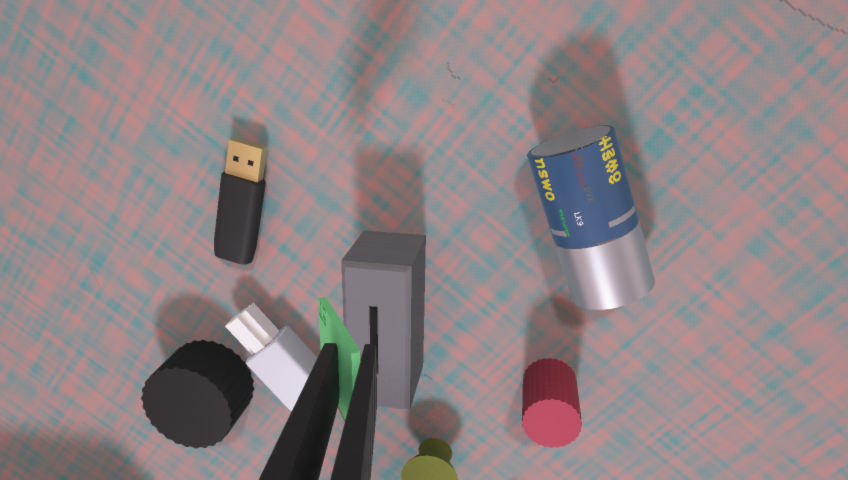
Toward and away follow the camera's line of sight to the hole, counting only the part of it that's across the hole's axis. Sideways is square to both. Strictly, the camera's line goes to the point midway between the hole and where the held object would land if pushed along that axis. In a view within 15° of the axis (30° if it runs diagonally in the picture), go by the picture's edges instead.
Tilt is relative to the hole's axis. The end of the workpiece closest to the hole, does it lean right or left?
It leans left.
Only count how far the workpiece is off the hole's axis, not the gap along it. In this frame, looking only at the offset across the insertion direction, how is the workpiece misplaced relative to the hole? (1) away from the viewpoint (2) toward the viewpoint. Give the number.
2
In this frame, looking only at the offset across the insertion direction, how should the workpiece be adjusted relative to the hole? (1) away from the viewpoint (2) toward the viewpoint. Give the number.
1
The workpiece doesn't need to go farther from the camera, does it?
Yes, it does.
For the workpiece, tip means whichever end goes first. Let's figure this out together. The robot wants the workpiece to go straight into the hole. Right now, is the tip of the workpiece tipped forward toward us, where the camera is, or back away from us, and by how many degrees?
Back away from us, 17.6 degrees.
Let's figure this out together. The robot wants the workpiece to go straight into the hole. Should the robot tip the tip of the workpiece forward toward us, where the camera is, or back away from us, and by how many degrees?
Forward toward us, 17.6 degrees.
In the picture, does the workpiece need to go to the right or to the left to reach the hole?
It needs to go to the right.
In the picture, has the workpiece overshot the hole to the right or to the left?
It has overshot to the left.
